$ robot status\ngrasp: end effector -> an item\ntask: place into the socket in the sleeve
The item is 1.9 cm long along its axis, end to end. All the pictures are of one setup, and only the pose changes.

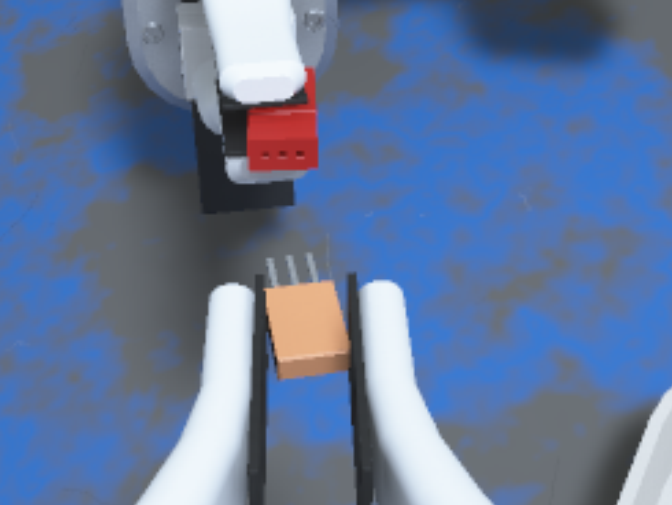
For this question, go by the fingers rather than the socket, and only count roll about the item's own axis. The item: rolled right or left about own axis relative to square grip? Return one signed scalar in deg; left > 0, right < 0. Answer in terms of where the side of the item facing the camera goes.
-0.4

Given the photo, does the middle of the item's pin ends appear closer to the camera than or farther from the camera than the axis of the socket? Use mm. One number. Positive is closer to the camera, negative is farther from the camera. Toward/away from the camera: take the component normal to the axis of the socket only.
-0.9

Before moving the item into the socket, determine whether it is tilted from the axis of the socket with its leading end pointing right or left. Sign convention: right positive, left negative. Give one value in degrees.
-8.8

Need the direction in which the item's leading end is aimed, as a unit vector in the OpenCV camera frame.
[-0.18, -0.58, 0.79]

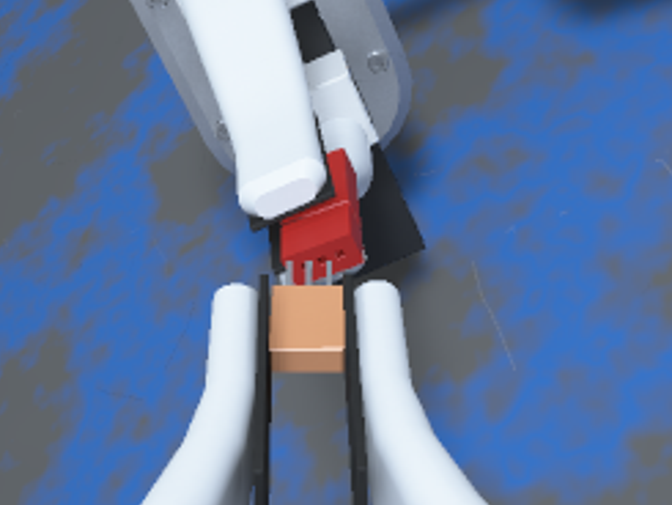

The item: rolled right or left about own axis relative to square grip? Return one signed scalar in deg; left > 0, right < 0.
0.0

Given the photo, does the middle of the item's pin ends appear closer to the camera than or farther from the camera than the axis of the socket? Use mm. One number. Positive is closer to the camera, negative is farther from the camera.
4.7

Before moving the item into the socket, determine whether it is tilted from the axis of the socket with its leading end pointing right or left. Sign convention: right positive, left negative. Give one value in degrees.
1.8

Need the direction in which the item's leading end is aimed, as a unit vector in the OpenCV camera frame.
[0.00, -0.51, 0.86]

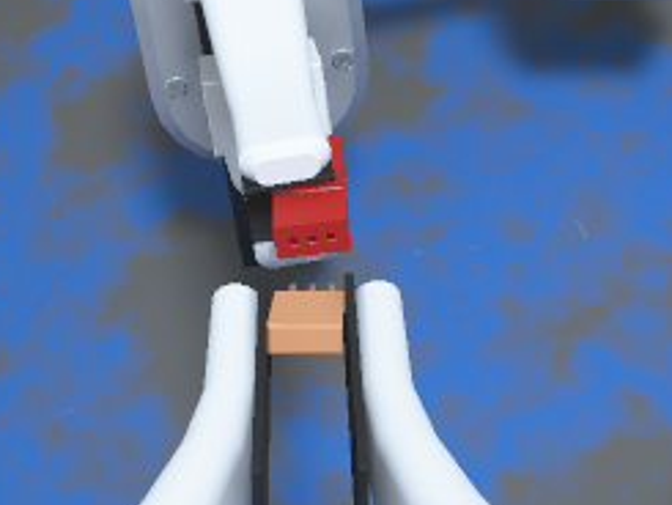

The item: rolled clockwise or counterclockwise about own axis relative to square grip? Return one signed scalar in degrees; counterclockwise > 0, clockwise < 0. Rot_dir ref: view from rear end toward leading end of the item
-0.6

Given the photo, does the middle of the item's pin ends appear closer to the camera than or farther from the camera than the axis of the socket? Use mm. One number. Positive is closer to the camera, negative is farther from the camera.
-1.3

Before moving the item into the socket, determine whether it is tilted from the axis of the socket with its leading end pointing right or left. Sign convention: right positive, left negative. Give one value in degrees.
3.2

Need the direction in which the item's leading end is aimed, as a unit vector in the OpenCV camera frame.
[0.04, -0.22, 0.98]

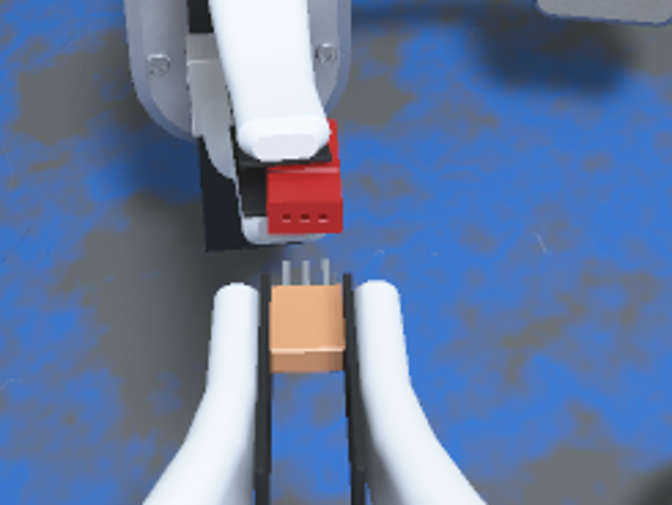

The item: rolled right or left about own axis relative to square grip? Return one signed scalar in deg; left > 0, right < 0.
0.0

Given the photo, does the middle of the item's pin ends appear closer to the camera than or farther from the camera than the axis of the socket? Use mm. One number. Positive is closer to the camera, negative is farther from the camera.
0.0

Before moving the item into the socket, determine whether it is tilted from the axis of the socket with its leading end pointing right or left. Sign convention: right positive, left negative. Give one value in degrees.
0.0

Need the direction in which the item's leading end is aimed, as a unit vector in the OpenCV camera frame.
[-0.03, -0.52, 0.86]

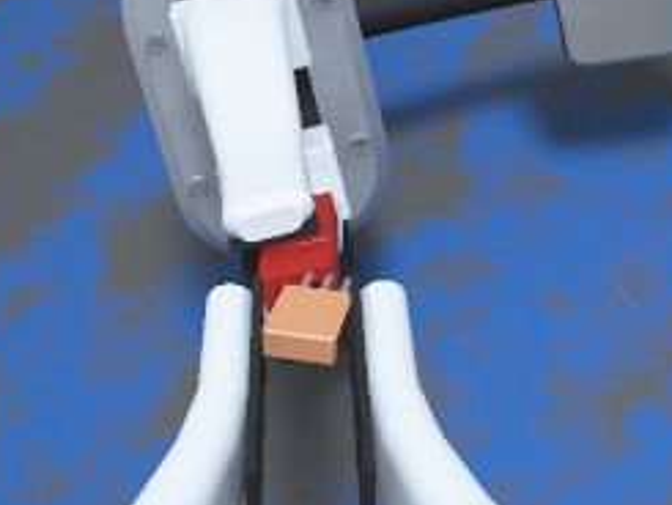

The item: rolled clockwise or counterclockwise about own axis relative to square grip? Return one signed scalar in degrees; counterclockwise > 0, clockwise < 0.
-3.5

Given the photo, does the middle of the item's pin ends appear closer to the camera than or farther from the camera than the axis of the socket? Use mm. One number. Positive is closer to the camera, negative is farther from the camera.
4.7

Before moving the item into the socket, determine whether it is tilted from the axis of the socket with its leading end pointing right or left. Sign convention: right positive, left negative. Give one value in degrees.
11.0

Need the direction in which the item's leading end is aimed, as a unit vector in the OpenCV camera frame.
[0.19, -0.33, 0.92]

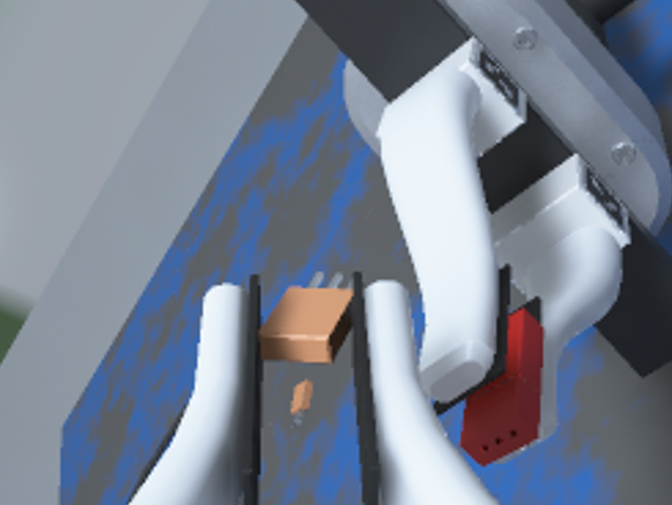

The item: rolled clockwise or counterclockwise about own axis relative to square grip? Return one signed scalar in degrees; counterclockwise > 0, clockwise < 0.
5.2

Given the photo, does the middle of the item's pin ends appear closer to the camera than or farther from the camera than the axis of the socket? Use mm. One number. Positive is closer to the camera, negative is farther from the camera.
24.4

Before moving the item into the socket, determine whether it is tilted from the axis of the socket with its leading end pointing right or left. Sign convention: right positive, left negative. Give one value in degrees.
6.5

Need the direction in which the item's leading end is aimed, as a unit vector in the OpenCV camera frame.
[0.28, -0.36, 0.89]

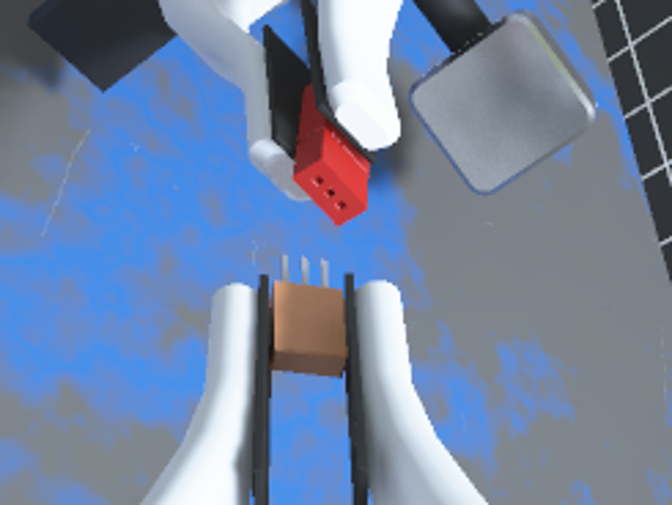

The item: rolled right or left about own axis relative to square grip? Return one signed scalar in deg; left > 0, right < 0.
-12.0

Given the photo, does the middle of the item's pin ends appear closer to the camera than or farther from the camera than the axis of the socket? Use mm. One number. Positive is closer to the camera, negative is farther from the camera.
-2.4

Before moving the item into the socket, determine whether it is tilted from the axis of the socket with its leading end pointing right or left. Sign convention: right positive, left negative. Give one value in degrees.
-5.2

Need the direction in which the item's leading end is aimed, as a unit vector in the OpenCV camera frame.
[-0.04, -0.56, 0.83]

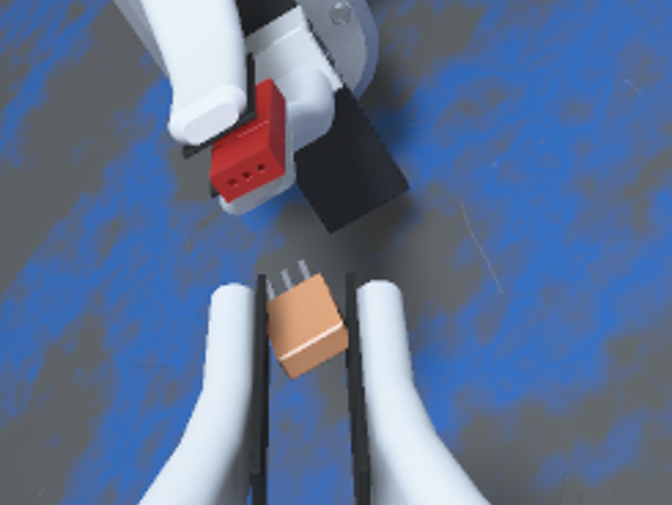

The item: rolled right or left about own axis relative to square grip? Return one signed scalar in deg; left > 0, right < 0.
26.4

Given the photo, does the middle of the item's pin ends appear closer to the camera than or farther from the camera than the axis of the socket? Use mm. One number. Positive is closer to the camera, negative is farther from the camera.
0.8

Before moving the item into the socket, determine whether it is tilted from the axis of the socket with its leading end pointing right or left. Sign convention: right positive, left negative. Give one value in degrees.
-11.2

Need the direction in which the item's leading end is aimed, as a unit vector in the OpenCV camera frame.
[-0.22, -0.39, 0.89]
